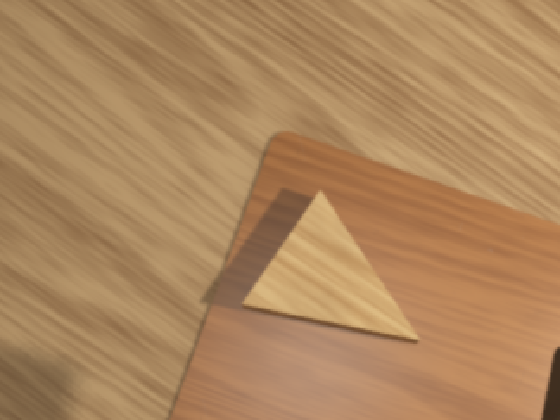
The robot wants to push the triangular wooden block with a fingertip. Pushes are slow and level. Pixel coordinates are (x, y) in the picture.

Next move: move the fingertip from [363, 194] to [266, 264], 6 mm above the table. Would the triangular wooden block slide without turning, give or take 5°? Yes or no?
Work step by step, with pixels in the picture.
In the picture, it goes mostly left.
The center of mass is at [326, 280].
The push's line passes above the center of mass.
Pushing left, above the center of mass, turns it counterclockwise.
Answer: No
